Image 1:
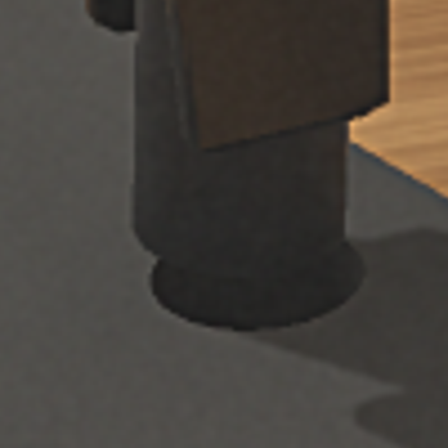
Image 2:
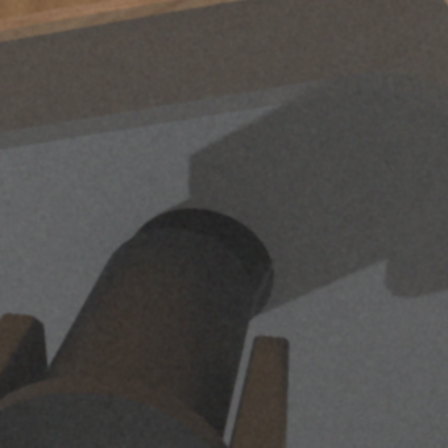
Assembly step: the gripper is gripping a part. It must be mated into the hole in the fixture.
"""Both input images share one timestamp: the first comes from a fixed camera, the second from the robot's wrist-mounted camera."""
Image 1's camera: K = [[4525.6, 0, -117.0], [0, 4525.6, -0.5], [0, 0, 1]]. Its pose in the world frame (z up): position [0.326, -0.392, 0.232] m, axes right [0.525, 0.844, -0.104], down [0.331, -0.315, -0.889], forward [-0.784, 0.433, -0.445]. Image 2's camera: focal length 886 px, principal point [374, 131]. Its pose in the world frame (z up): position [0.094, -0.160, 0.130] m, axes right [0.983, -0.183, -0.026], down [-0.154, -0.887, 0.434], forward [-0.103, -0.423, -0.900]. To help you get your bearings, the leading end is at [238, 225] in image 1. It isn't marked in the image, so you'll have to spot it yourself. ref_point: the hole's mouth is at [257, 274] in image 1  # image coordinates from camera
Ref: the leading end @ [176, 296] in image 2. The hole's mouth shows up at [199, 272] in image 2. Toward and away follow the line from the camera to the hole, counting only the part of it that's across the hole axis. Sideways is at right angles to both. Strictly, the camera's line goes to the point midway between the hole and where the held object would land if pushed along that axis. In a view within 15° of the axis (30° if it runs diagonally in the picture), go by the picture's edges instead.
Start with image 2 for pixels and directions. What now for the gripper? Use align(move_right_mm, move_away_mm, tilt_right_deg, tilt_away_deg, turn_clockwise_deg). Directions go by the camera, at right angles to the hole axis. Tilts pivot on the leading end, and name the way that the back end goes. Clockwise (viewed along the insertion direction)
align(1.5, -1.1, 0, 5, 0)
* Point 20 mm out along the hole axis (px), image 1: [240, 57]
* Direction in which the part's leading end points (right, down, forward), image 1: [0.01, 0.89, 0.45]
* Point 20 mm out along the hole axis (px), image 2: [157, 393]
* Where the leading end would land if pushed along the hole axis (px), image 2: [184, 276]
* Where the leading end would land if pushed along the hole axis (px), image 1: [241, 266]
